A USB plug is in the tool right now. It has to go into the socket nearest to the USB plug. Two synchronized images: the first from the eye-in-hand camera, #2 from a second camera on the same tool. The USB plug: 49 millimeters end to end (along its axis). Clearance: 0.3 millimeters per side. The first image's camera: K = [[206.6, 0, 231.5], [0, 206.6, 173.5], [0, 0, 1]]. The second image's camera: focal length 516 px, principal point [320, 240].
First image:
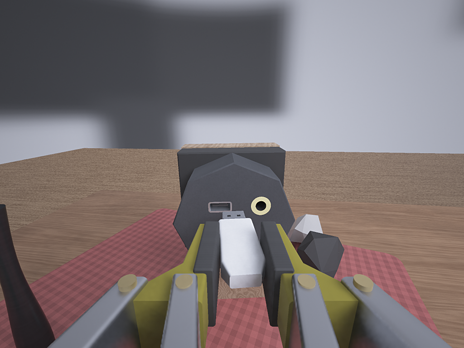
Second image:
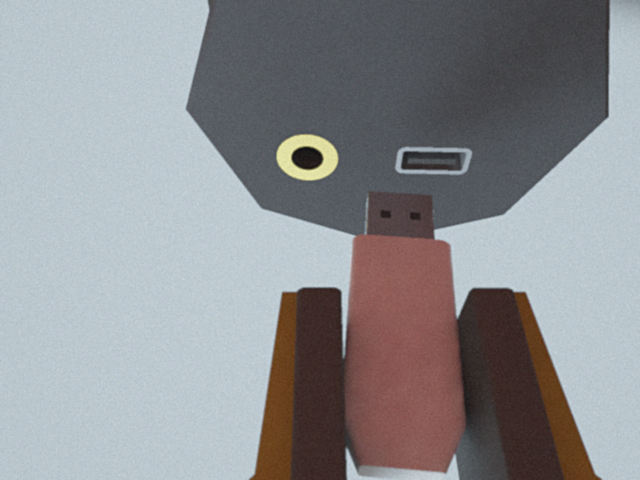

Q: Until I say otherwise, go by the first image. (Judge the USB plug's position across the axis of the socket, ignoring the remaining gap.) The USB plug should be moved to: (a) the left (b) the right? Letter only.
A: a
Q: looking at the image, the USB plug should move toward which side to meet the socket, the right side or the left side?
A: the left side
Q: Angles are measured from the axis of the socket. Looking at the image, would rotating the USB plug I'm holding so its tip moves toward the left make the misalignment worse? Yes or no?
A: Yes
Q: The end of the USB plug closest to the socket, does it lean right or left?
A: It leans left.
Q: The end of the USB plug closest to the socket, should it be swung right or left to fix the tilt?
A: It should be swung right.
